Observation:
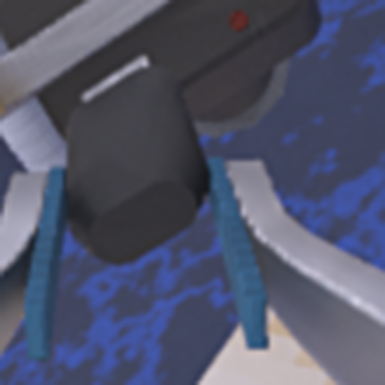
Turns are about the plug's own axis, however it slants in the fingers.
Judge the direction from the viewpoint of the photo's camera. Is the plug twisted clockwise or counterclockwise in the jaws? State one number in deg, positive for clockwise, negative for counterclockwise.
-30
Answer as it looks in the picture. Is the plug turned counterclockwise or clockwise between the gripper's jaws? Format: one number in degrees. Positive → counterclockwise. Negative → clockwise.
30
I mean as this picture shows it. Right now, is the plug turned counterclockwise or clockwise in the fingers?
Counterclockwise
